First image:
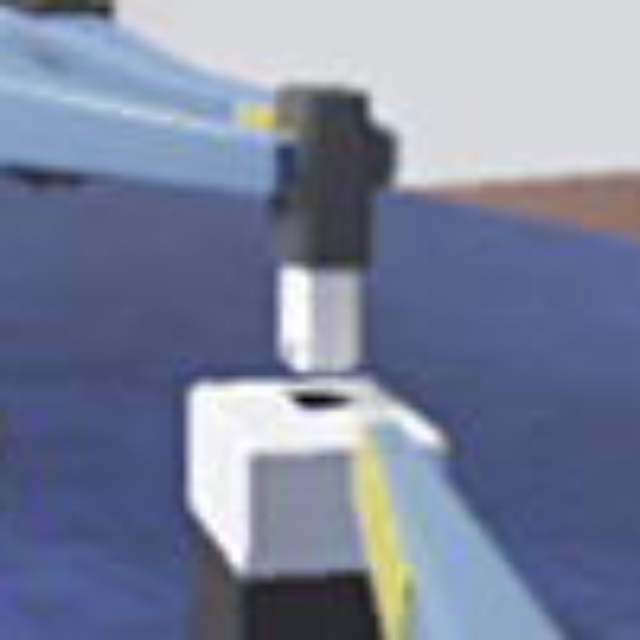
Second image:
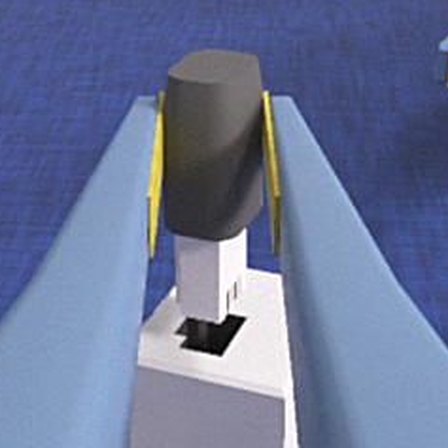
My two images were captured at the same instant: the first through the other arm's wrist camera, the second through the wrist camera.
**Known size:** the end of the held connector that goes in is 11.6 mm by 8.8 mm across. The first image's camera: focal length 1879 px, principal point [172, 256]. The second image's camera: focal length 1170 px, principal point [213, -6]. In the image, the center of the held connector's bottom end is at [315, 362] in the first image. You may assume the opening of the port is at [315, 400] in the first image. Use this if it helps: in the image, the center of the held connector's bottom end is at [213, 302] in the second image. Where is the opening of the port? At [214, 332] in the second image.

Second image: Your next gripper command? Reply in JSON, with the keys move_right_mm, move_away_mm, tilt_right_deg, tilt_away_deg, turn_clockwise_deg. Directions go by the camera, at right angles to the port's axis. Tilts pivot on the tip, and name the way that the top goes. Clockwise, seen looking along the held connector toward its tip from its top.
{"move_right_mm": 0.1, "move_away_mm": 0.2, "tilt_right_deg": 0, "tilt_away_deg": 0, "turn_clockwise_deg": 0}
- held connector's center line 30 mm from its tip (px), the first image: [321, 158]
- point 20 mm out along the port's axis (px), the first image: [318, 265]
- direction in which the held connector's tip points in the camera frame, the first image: [-0.01, 0.98, 0.19]
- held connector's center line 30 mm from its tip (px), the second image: [213, 127]
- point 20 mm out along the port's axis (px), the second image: [213, 219]
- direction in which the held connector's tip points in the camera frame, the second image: [0.00, 0.96, 0.27]
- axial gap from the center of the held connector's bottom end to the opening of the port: 0.56 cm
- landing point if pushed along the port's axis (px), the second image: [213, 332]
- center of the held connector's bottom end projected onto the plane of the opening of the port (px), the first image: [315, 399]
